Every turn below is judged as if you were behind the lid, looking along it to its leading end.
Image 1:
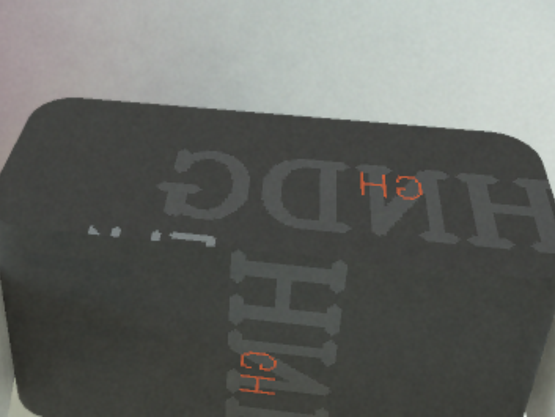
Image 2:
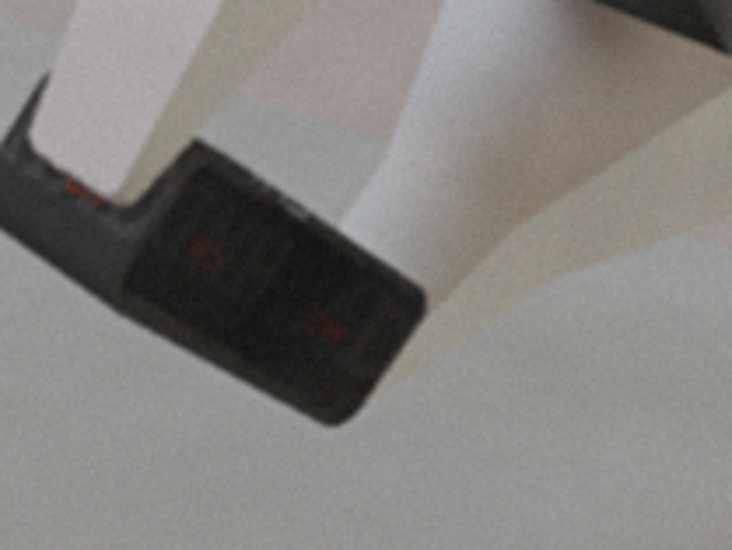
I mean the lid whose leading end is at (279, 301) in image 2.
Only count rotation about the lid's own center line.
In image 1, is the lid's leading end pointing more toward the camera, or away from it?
Away

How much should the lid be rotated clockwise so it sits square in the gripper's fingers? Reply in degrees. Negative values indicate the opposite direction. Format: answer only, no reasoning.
-8
